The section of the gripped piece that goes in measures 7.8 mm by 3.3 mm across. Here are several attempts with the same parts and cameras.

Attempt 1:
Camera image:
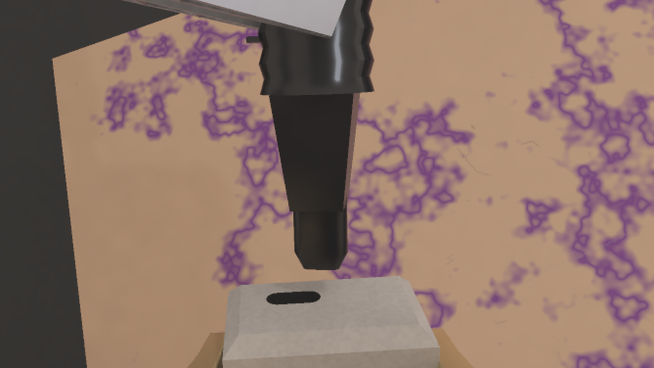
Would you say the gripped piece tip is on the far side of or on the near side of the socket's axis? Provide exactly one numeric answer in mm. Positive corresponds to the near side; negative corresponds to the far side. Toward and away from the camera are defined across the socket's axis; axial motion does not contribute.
0
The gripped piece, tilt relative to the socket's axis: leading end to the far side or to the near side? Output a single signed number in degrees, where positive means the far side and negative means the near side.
-9
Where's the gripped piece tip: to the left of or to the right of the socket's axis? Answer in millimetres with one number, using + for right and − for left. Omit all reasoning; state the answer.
+4
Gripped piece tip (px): (321, 267)
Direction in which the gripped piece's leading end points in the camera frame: [0.03, 0.99, 0.15]

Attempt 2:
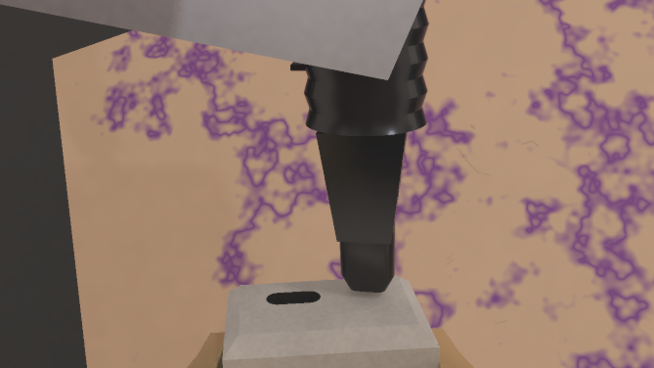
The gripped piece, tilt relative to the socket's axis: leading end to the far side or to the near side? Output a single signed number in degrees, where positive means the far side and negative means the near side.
+2
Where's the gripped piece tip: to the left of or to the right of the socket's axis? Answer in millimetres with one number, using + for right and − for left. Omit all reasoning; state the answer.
+11
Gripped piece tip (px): (367, 287)
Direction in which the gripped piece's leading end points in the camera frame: [0.06, 0.94, 0.34]

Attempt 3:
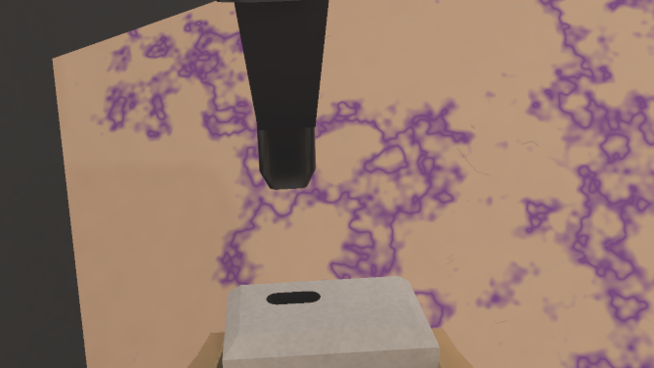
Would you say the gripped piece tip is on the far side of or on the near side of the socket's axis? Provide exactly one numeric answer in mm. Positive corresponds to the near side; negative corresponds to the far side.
0
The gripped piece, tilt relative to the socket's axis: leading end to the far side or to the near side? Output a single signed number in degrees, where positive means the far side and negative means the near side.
0
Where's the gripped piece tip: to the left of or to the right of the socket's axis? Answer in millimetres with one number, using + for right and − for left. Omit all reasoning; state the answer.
0
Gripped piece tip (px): (288, 186)
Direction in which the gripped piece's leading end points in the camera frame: [0.04, 0.95, 0.31]

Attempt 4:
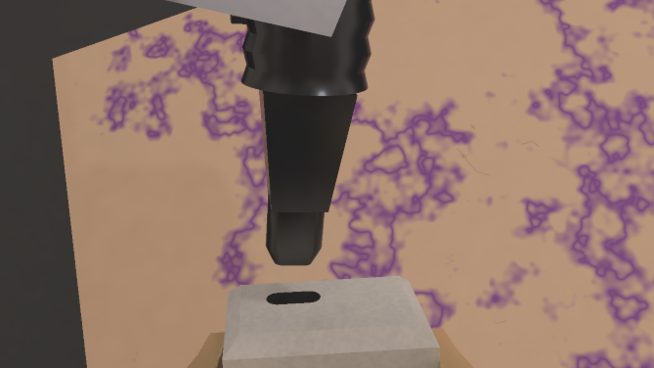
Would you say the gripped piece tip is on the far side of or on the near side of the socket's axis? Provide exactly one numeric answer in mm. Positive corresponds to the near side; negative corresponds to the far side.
+3
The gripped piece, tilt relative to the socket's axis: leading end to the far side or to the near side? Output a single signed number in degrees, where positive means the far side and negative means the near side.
+2
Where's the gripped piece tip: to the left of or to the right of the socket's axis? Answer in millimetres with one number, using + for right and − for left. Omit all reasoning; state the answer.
0
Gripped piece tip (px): (292, 261)
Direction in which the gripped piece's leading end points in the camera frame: [-0.05, 0.94, 0.34]

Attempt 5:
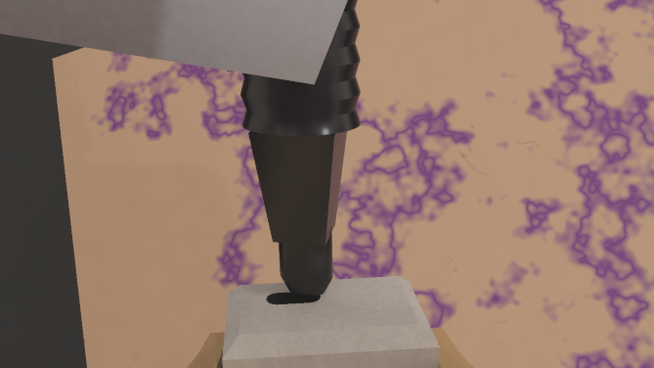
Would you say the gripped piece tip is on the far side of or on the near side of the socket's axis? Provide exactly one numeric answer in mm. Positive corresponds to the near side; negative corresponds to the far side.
0
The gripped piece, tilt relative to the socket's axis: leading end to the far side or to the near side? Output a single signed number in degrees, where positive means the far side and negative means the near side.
0
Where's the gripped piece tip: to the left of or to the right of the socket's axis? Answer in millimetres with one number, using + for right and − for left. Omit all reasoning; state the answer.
+2
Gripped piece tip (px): (306, 290)
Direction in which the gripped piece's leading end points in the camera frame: [0.04, 0.95, 0.32]

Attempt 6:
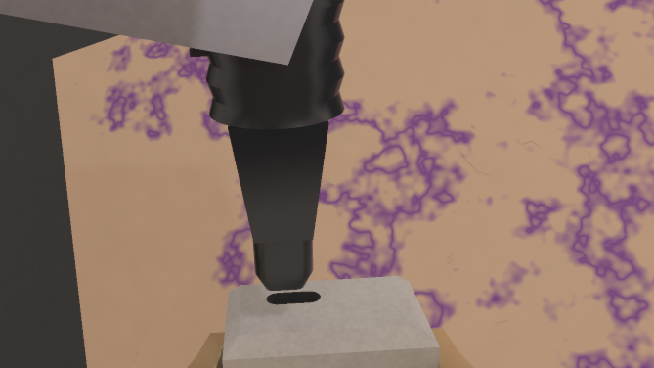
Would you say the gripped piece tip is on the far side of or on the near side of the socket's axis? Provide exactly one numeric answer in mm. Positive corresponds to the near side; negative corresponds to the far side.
+6
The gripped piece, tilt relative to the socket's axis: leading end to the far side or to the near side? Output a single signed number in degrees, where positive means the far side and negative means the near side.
+7
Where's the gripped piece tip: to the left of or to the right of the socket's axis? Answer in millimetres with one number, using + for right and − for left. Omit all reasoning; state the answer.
-1
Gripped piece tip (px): (284, 285)
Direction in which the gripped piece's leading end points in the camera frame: [0.04, 0.90, 0.43]
